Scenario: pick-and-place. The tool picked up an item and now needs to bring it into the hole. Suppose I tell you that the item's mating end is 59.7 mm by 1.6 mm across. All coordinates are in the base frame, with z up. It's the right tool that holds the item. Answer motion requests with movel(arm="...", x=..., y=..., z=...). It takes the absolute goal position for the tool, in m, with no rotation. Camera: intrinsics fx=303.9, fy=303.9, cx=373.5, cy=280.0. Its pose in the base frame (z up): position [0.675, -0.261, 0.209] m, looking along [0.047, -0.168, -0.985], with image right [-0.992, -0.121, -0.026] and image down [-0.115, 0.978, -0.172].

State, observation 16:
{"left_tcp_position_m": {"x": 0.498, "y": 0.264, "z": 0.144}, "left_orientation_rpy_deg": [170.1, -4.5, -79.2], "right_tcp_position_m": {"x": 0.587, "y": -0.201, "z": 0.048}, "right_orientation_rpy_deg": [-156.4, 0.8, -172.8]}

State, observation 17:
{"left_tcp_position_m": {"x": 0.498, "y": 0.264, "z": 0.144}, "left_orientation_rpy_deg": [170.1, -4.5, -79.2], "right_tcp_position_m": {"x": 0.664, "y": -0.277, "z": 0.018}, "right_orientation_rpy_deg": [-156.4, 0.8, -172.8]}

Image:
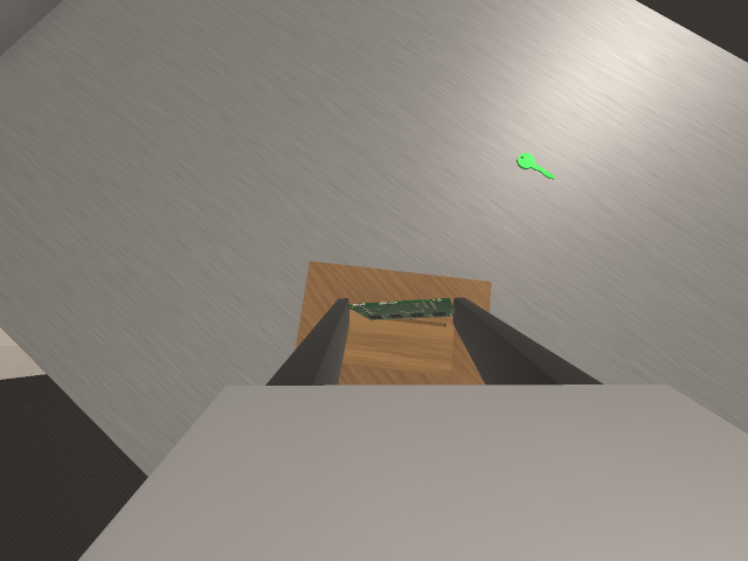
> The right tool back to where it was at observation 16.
movel(arm="right", x=0.587, y=-0.201, z=0.048)

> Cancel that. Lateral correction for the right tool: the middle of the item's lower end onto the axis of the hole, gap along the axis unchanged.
movel(arm="right", x=0.662, y=-0.277, z=0.018)
